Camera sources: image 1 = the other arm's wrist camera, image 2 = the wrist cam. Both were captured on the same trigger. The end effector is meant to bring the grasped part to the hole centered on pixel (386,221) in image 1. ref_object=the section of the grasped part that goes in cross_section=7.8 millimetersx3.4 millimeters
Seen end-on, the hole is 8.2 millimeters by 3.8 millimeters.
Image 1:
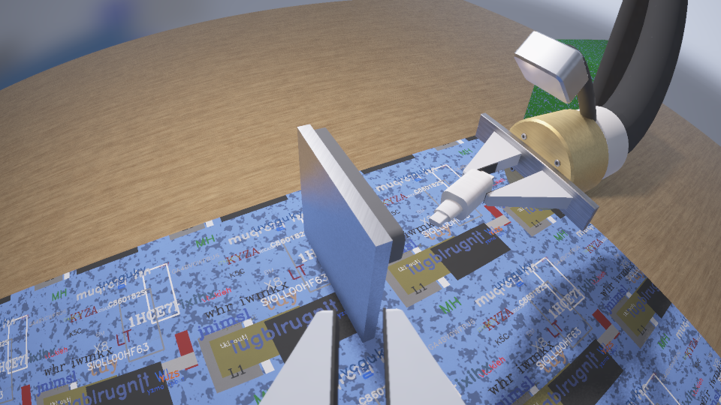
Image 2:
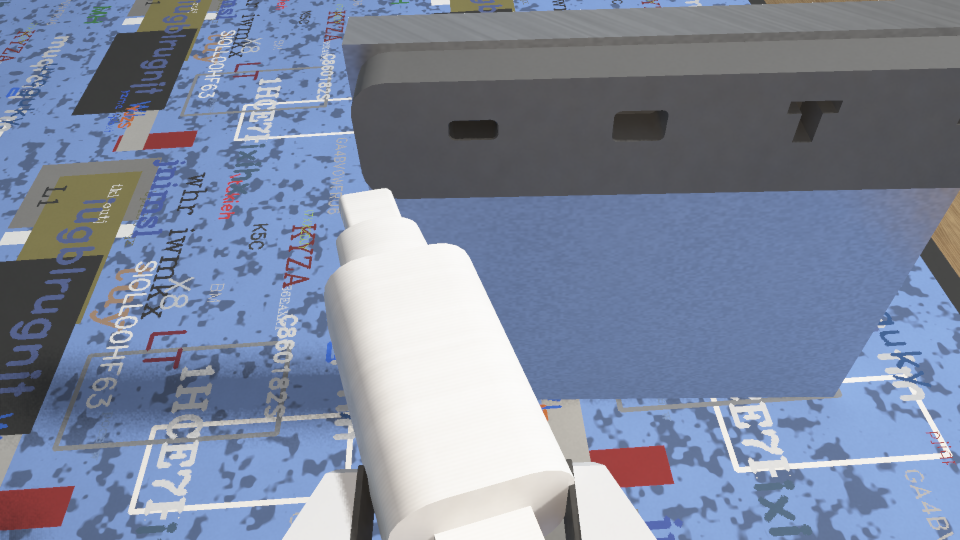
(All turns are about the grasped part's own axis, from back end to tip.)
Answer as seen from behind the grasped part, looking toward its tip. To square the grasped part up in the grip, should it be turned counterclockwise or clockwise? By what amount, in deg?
6° counterclockwise
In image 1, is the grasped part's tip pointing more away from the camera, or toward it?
Toward
